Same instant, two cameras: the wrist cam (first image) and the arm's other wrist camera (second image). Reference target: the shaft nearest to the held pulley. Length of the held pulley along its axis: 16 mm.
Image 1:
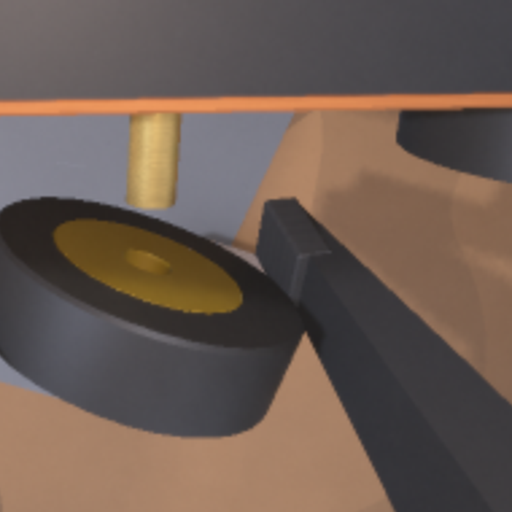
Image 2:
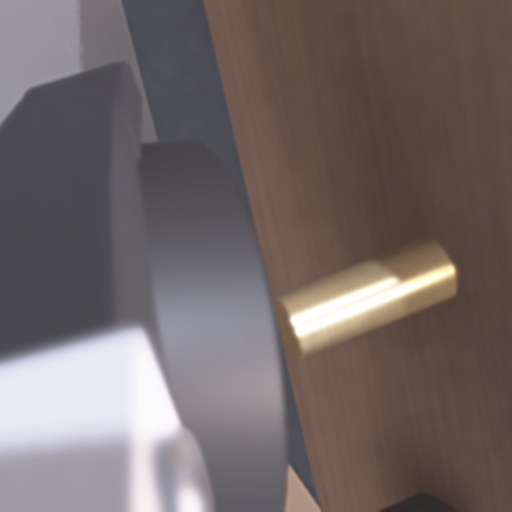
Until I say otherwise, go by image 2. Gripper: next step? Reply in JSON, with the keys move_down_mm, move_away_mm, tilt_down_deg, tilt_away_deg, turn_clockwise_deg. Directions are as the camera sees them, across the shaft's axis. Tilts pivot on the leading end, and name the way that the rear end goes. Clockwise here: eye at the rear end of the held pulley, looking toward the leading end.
{"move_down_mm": -0.2, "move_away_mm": 0.3, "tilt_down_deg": 14, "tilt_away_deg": 7, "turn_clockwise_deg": 0}
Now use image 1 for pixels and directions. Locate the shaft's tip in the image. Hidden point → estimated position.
(150, 201)
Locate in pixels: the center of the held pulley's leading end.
(147, 261)
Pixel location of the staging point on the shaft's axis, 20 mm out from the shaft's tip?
(144, 306)
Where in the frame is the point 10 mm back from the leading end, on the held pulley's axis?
(129, 310)
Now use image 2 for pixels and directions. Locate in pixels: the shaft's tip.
(287, 328)
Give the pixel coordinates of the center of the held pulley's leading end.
(210, 360)
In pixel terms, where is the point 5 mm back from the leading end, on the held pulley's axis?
(173, 364)
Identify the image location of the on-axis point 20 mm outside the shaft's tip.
(145, 384)
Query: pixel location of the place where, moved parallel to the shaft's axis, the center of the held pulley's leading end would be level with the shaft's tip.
(288, 329)
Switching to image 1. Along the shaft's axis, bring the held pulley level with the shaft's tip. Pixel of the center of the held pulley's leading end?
(150, 202)
